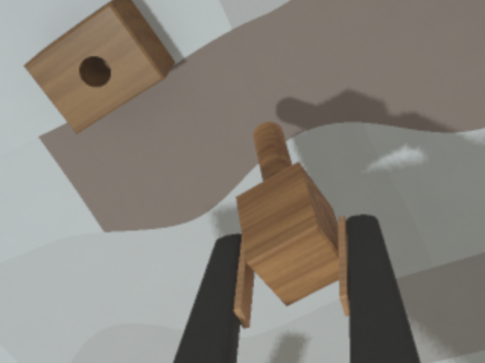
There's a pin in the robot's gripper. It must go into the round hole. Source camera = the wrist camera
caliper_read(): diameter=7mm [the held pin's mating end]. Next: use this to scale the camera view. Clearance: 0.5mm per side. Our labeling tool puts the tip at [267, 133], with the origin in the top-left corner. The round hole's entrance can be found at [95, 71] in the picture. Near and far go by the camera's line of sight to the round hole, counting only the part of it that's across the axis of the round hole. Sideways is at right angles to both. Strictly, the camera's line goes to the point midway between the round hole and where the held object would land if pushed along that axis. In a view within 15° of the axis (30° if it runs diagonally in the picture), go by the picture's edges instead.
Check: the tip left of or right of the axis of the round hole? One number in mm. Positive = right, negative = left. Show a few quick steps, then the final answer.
Tip at [267, 133], round hole at [95, 71]
Gap along the axis ≈ 2.0 mm
Pushed straight in, it lands at [268, 129]
Its miss has a component of 181.3 px right
Scale that way ≈ 4.31 px/mm
Offset = 181.3 / 4.31 = 42.1 mm
So: 42.1
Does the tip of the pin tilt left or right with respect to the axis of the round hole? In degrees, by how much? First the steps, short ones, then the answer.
Tip at [267, 133]
30 mm back along its center line: [288, 214]
If it were straight, that would be at [255, 196]
The difference has a component of 38.4 px right
At about 5.09 px/mm, that's 38.4 / 5.09 = 7.5 mm
Its tail end leans asin(7.5 / 30) = 14° that way, so its tip points left
So: Left, 14 deg
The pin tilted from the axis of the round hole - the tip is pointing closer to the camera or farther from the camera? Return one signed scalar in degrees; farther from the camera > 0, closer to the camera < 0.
-1
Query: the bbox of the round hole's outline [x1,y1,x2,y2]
[79, 56, 111, 87]
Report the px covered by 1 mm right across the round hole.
4.2
